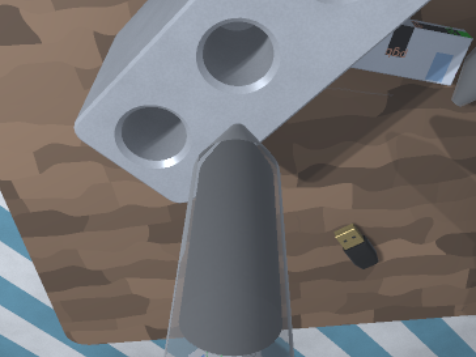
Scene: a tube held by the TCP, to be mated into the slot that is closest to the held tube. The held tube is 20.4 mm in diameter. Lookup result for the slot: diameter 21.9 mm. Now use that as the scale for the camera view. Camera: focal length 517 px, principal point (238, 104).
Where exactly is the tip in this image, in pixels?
(238, 131)

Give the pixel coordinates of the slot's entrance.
(238, 57)

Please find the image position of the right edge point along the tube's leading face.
(247, 131)

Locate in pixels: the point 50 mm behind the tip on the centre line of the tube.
(232, 286)

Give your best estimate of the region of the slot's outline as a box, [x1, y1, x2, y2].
[202, 24, 274, 88]

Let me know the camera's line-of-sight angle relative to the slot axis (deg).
25.9°

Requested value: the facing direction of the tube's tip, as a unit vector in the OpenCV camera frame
[0.02, -0.51, 0.86]

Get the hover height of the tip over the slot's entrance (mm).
29 mm

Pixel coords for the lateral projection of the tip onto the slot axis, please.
(239, 108)

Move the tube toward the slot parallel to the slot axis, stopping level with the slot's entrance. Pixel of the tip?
(236, 78)

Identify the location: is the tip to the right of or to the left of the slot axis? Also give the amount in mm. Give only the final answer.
Left, 1 mm

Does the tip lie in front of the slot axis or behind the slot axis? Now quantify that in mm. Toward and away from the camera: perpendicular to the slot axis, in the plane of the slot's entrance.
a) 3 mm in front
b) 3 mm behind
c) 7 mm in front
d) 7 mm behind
d

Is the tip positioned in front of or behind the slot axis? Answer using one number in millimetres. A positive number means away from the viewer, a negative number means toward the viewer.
+7

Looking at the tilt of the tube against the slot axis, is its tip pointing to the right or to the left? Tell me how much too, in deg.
Right, 1.9°
